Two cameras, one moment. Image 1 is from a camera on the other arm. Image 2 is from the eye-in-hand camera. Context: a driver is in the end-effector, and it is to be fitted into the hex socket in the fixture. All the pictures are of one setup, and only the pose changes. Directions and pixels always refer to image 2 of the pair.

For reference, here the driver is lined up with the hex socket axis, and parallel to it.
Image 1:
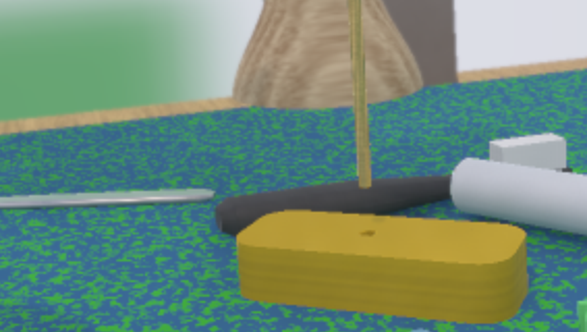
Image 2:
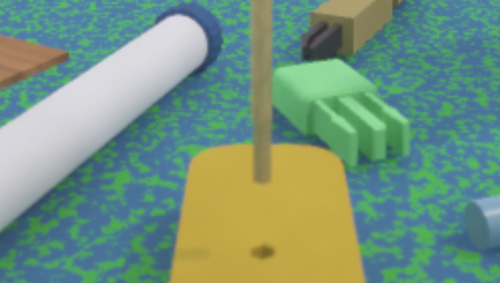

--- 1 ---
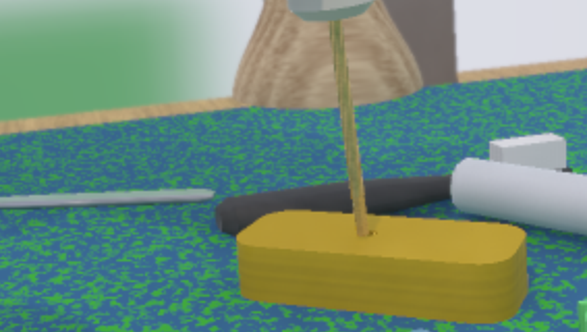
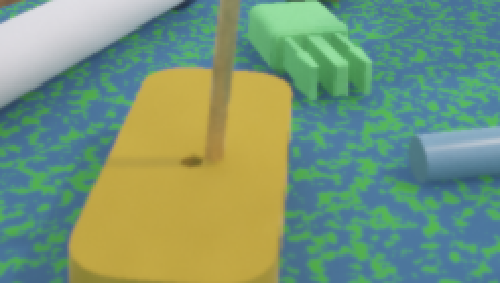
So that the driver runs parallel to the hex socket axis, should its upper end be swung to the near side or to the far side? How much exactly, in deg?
far side, 3 degrees
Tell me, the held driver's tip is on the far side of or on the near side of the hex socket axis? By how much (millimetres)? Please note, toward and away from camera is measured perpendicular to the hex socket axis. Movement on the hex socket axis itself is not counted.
near side, 0.4 mm
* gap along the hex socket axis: 0.8 mm

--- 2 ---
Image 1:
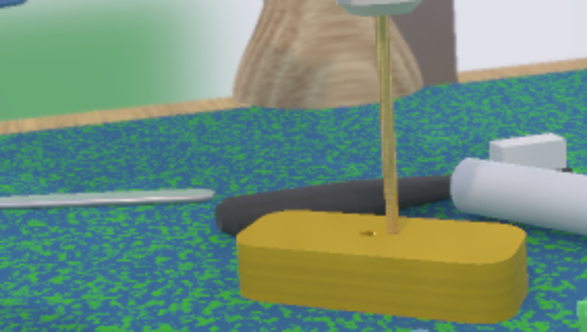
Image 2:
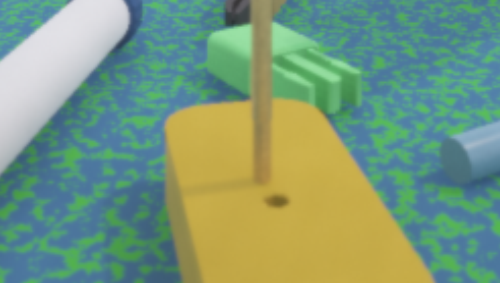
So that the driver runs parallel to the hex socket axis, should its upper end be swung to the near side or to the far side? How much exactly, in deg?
0 degrees
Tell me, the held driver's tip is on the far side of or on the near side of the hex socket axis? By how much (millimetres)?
far side, 5.7 mm
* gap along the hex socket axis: 0.1 mm

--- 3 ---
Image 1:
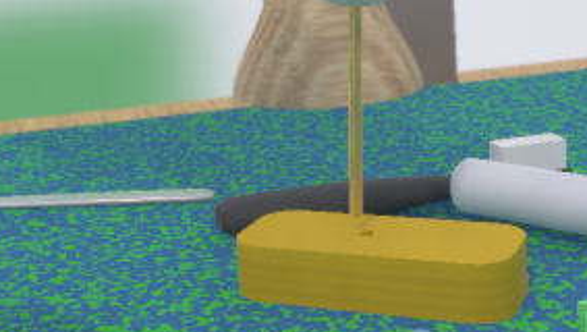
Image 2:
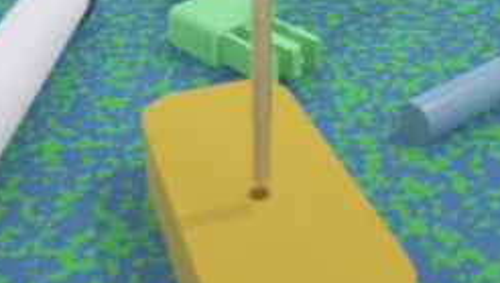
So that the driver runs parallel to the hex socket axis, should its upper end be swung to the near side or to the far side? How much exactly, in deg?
near side, 6 degrees
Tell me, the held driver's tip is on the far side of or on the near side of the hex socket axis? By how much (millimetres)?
near side, 2.9 mm
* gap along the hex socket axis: 4.0 mm

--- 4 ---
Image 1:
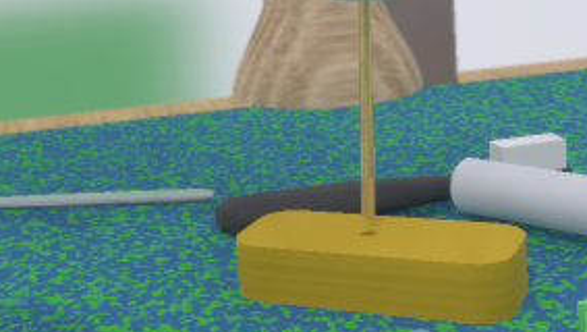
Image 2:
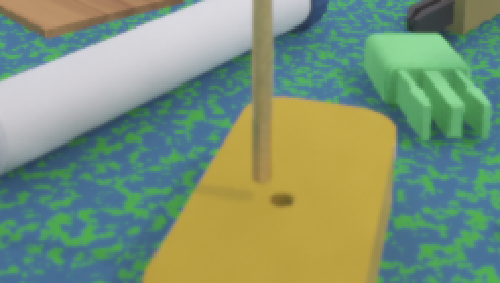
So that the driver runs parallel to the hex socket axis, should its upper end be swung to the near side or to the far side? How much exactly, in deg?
near side, 2 degrees
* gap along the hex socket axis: 2.9 mm
